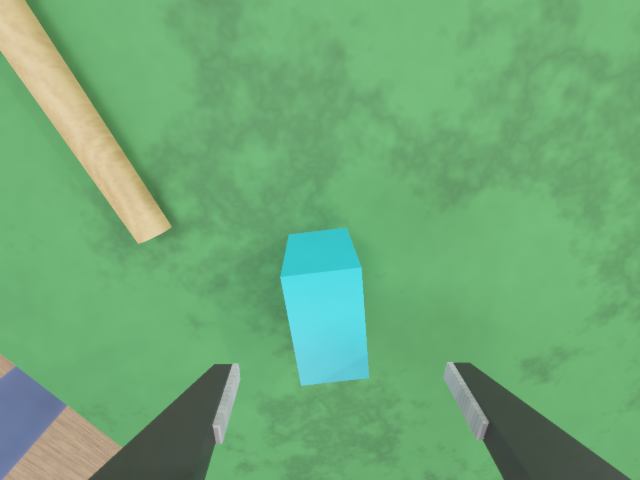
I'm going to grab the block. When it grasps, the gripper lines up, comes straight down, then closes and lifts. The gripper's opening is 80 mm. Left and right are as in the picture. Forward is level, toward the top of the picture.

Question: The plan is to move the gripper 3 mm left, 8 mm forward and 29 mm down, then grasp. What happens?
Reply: It's held firmly, and lifts cleanly.

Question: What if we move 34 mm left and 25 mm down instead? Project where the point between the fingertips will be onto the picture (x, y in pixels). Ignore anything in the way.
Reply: (266, 329)

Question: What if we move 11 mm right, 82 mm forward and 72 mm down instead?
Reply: (354, 140)

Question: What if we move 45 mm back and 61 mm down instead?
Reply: (331, 347)

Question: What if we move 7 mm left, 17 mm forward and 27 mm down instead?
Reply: (324, 295)

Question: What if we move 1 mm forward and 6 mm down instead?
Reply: (342, 356)

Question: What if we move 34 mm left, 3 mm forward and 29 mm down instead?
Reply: (266, 319)
